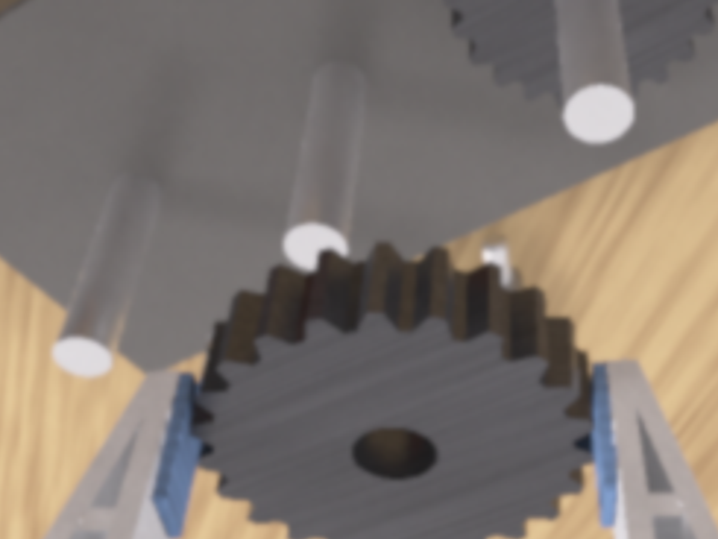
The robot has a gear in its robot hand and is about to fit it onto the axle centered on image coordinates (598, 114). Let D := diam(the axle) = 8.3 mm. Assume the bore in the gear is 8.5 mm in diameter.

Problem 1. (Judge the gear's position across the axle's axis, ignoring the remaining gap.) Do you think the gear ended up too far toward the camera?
No

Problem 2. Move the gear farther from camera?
No

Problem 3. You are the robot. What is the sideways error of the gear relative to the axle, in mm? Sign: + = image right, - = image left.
-22.5 mm

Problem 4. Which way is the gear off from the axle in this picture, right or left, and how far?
Left, 22.5 mm
